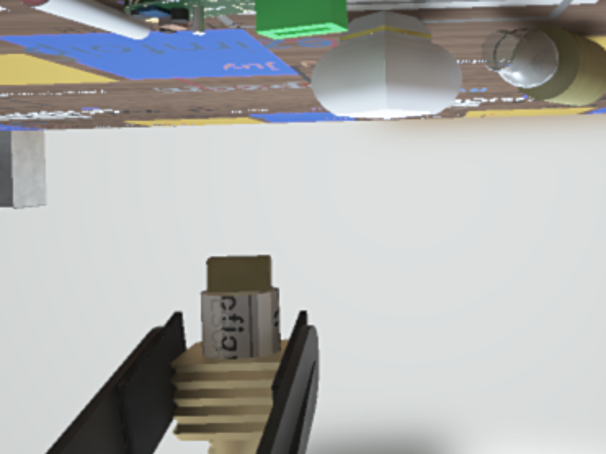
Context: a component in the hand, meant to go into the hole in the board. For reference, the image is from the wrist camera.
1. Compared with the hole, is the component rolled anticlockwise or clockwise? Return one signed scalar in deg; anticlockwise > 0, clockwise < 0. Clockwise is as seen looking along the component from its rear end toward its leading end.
-19.0
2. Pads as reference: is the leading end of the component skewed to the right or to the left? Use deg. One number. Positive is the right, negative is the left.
-1.1
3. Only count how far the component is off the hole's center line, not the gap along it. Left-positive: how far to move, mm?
-18.2 mm
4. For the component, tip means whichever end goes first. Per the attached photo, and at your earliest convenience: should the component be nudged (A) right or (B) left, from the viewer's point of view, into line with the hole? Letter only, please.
A
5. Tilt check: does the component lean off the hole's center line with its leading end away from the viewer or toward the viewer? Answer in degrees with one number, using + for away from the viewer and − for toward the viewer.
0.0
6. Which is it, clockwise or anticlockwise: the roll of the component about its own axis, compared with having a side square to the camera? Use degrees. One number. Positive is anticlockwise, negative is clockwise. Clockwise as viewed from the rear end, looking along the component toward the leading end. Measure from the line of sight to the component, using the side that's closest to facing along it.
16.7
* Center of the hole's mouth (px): (302, 31)
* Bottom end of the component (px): (239, 256)
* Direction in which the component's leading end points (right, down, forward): [-0.03, -1.00, 0.00]
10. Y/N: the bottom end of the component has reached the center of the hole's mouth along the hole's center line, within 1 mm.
No
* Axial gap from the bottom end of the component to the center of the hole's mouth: 59.9 mm
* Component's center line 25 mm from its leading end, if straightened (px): (241, 351)
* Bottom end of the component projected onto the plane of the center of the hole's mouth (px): (232, 29)
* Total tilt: 0.0°
